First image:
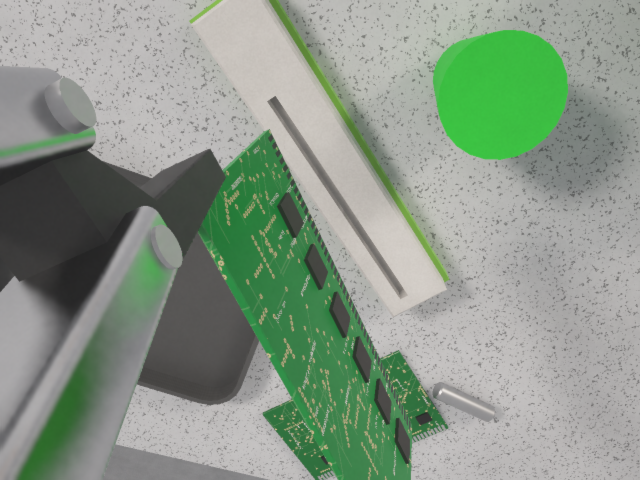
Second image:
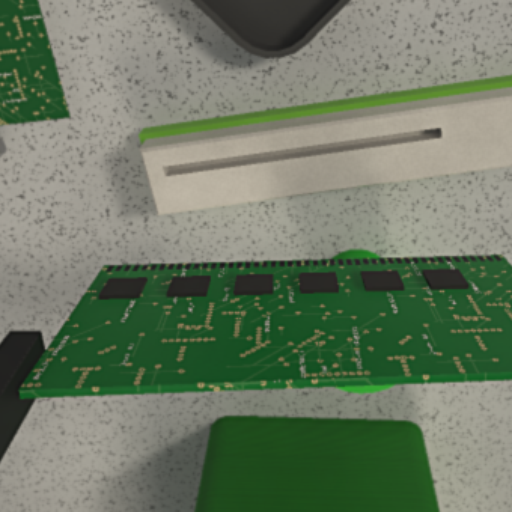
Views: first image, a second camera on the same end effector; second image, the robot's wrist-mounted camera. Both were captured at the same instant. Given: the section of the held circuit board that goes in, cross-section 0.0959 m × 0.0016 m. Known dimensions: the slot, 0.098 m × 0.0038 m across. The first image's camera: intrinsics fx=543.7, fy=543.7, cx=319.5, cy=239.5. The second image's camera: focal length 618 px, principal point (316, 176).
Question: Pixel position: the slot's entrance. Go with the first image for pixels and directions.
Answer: (342, 205)
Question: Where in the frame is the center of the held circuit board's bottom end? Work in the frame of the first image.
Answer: (345, 293)
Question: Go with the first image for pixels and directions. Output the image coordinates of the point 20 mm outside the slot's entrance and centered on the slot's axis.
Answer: (343, 225)
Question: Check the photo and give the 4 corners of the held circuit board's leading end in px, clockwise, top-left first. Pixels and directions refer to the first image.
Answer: (268, 140), (274, 138), (409, 418), (404, 419)
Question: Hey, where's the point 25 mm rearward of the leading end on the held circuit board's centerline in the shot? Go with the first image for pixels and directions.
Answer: (332, 348)
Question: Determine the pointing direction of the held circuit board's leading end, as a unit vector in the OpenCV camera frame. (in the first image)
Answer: [0.17, -0.42, 0.89]
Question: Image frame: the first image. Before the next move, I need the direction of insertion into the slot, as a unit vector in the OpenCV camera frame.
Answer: [0.03, -0.41, 0.91]
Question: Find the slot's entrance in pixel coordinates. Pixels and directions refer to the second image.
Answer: (301, 152)
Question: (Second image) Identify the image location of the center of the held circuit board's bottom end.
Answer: (306, 262)
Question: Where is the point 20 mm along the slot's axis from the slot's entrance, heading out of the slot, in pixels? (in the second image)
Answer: (300, 174)
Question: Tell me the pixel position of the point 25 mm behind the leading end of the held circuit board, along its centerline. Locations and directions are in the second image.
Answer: (311, 311)
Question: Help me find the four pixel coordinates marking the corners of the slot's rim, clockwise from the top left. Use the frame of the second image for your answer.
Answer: (163, 166), (440, 127), (440, 138), (166, 176)
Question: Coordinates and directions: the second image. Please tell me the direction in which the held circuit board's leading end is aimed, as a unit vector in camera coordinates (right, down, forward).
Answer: [-0.06, -0.26, 0.96]
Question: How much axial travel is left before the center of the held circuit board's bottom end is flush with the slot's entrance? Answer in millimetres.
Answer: 72.6 mm
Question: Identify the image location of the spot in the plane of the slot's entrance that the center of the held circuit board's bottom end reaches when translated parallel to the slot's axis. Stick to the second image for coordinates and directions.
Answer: (307, 155)
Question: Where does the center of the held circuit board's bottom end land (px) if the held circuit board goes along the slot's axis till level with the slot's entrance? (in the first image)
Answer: (343, 199)
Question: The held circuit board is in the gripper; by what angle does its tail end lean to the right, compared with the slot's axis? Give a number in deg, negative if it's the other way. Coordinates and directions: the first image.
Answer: -8
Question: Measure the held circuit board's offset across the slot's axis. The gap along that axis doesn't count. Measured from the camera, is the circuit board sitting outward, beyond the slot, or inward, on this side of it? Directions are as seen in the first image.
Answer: Inward
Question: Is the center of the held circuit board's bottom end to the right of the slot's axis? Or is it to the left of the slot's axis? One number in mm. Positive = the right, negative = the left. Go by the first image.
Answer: 0.2
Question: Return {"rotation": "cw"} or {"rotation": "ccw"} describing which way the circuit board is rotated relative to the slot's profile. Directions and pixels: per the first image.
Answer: {"rotation": "cw"}
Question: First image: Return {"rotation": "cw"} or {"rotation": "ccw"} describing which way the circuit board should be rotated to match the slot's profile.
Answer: {"rotation": "ccw"}
